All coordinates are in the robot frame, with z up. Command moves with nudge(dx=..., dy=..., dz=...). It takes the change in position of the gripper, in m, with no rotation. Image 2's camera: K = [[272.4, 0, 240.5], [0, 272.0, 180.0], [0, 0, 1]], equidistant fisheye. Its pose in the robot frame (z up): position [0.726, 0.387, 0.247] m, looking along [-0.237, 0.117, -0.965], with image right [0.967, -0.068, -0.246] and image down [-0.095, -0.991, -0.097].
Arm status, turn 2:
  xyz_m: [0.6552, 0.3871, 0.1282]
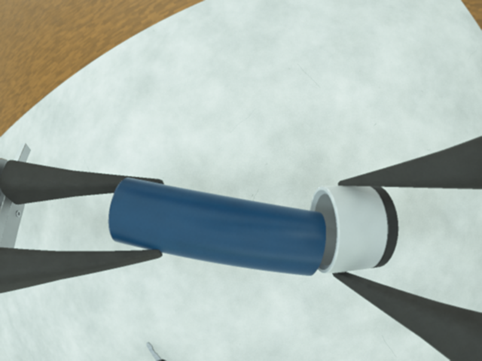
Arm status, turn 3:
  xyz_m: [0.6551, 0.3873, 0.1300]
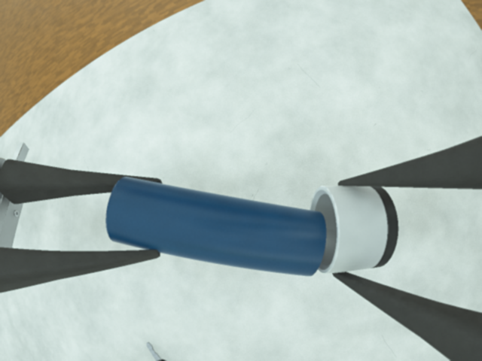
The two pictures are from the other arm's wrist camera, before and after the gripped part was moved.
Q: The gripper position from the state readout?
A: [0.6551, 0.3873, 0.1300]
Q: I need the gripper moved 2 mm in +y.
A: nudge(dx=0.0000, dy=0.0020, dz=0.0000)
